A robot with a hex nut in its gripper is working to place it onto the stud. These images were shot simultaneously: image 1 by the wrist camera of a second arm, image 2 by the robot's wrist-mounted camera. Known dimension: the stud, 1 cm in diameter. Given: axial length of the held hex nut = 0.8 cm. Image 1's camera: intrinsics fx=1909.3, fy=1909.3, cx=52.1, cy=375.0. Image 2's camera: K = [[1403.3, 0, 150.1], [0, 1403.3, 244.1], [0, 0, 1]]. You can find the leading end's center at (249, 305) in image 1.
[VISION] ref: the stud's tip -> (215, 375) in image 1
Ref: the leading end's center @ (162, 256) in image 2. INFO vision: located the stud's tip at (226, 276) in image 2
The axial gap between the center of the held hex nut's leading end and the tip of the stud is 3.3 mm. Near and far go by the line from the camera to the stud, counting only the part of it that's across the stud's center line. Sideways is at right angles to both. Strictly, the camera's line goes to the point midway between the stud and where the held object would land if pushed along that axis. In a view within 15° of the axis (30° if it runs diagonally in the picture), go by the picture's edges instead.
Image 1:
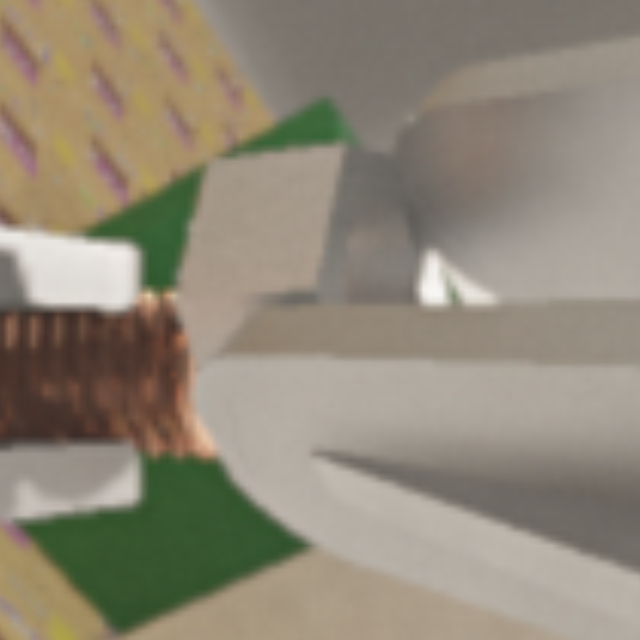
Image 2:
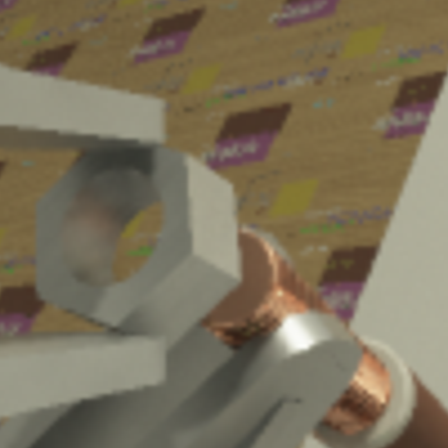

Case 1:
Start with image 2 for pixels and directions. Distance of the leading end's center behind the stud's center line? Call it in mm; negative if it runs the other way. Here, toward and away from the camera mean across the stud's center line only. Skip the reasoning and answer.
5
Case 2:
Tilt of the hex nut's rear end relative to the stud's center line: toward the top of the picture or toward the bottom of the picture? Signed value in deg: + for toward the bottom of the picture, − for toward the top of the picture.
7
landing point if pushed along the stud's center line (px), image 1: (195, 306)
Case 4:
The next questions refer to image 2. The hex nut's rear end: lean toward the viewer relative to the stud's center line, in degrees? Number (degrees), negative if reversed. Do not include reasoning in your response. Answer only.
-4
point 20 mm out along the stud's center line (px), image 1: (551, 375)
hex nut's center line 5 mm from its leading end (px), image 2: (132, 239)
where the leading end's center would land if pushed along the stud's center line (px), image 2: (176, 268)
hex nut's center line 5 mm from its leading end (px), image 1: (327, 299)
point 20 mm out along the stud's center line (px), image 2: (133, 191)
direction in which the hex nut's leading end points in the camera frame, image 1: [-0.84, 0.05, 0.54]
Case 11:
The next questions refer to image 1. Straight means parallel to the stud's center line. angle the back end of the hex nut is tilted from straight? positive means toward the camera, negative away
+7°
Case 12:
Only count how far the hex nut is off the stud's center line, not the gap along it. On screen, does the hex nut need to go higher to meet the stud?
No
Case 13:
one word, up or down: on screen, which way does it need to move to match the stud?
down
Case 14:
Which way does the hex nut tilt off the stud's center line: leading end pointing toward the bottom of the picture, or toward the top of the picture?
down
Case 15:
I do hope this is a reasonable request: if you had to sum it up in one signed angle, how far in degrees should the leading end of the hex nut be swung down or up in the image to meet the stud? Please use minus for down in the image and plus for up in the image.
+3°
